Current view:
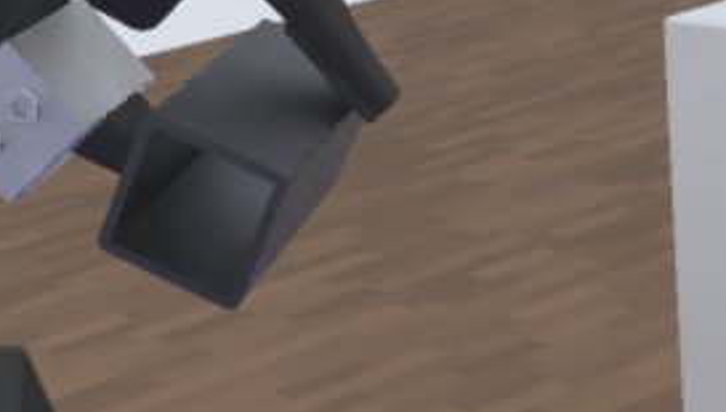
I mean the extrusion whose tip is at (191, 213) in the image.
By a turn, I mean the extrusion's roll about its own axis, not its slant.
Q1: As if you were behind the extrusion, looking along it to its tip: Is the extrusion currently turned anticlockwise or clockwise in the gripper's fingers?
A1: clockwise
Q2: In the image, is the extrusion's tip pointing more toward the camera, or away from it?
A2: toward
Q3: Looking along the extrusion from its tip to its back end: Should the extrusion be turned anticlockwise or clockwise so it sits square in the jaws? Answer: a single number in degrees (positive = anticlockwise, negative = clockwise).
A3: -24
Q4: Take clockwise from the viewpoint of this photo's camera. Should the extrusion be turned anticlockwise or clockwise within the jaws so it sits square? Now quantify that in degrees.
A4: clockwise, 24 degrees
